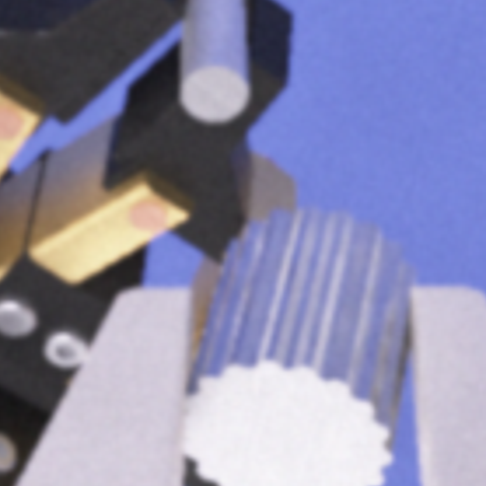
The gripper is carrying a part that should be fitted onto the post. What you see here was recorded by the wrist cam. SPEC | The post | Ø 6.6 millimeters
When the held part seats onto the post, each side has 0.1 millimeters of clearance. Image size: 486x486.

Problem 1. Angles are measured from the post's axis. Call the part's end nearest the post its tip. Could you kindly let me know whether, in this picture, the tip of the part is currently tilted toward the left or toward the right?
The tip is tilted toward the right.

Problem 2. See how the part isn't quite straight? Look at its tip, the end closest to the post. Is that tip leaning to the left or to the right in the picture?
Right

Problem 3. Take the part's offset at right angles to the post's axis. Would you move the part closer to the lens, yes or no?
Yes

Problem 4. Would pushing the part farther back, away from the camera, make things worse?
Yes

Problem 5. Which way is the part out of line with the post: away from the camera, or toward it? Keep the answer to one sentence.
It is out of line away from the camera.

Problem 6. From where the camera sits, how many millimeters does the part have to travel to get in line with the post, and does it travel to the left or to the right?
9.1 mm, to the left
